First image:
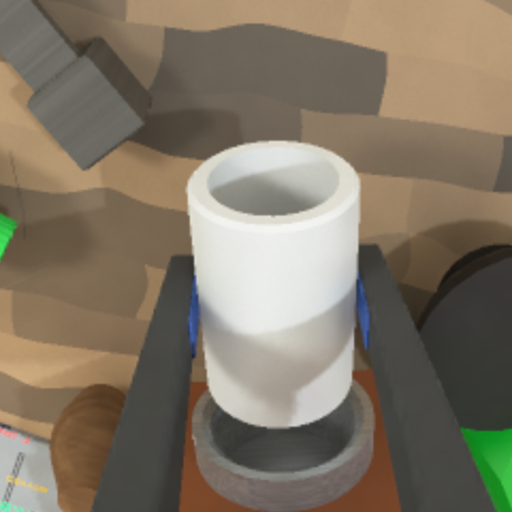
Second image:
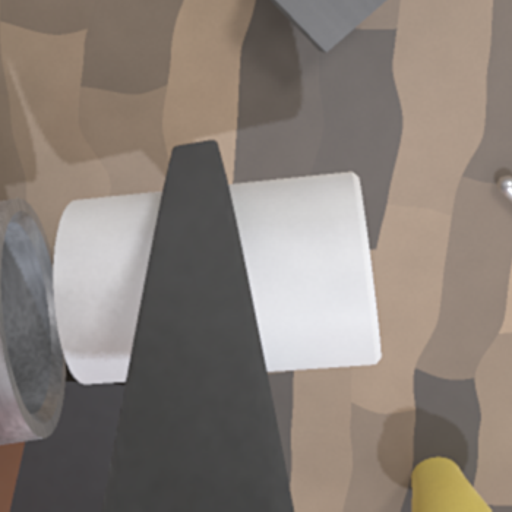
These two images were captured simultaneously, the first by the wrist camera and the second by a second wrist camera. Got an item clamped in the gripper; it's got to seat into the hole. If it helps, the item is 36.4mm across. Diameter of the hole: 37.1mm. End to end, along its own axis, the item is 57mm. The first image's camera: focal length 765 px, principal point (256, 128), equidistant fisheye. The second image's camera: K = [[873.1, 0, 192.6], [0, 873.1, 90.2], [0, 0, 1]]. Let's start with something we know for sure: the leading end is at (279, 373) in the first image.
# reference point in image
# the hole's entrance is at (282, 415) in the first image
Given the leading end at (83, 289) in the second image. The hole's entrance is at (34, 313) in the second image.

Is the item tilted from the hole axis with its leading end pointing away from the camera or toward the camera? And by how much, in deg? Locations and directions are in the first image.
Away, 6.3°
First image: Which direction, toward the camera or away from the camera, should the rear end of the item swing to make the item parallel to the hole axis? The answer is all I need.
Away
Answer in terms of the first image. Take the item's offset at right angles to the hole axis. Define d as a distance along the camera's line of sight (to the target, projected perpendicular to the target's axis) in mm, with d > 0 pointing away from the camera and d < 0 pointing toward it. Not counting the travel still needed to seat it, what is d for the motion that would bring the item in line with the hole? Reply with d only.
-5.7
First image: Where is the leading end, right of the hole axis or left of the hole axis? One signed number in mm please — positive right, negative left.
-0.1
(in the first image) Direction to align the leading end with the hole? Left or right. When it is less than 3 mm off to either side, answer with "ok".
ok
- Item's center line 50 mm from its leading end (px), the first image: (274, 209)
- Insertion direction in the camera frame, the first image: [0.06, 0.93, 0.35]
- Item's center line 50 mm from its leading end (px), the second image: (330, 268)
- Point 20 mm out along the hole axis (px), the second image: (133, 297)
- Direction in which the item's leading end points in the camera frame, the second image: [-0.98, 0.12, 0.15]
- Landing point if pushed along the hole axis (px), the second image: (39, 296)
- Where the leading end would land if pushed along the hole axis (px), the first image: (281, 401)
